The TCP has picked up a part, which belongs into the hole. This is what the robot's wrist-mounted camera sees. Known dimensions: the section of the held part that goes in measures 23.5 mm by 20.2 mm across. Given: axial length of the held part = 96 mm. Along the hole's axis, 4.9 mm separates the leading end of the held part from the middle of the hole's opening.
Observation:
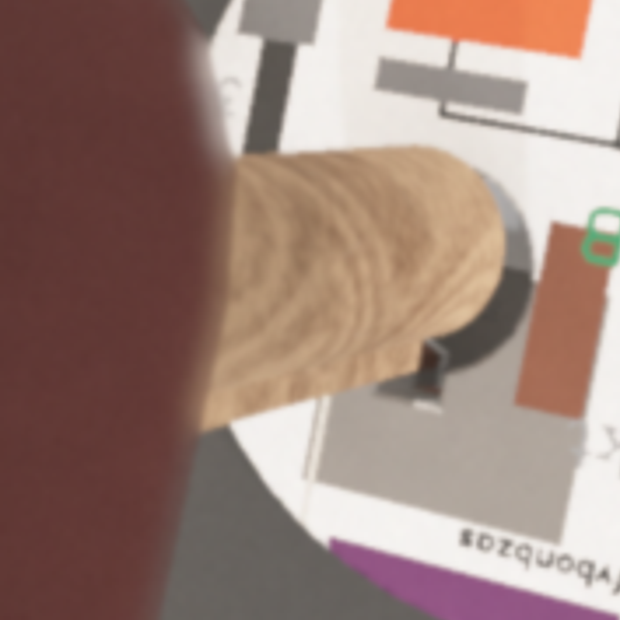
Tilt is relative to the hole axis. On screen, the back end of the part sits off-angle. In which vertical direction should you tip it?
Up

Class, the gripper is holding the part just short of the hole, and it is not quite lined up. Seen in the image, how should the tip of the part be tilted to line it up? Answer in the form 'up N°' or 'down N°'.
down 7°

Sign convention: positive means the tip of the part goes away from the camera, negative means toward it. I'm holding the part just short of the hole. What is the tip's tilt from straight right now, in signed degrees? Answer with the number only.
-6

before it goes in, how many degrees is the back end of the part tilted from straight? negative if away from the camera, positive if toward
-6°

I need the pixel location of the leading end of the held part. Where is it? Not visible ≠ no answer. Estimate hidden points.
(415, 241)

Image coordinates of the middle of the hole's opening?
(431, 267)

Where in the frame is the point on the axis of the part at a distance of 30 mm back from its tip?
(266, 264)

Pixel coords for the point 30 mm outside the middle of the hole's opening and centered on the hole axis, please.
(322, 258)

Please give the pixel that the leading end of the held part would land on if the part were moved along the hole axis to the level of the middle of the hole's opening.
(431, 243)

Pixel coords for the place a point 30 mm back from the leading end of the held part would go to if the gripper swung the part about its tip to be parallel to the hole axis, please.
(301, 228)
